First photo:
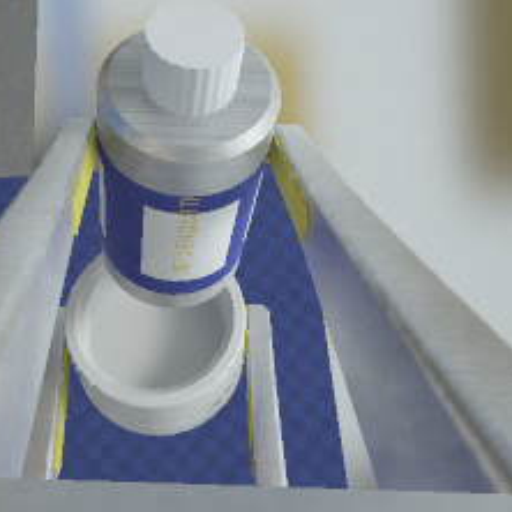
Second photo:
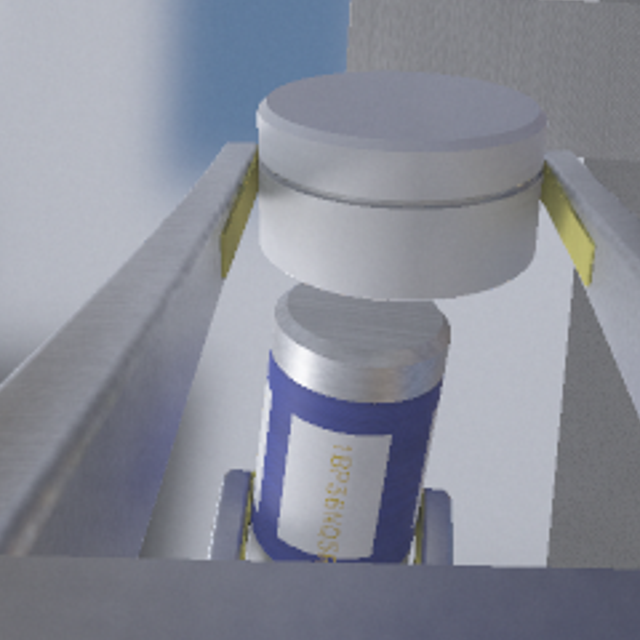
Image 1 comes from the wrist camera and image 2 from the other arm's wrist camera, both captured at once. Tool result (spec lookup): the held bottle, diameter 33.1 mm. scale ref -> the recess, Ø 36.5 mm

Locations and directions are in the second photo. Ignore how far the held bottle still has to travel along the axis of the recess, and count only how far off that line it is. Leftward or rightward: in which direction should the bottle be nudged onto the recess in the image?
Rightward

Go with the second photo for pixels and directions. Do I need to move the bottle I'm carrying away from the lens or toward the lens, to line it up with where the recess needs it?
I need to move it toward the lens.

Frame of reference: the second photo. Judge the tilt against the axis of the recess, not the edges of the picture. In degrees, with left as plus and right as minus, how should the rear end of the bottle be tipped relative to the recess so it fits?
-6°

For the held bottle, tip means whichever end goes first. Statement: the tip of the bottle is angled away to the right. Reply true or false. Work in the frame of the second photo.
true

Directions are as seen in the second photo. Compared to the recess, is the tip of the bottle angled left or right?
Right.
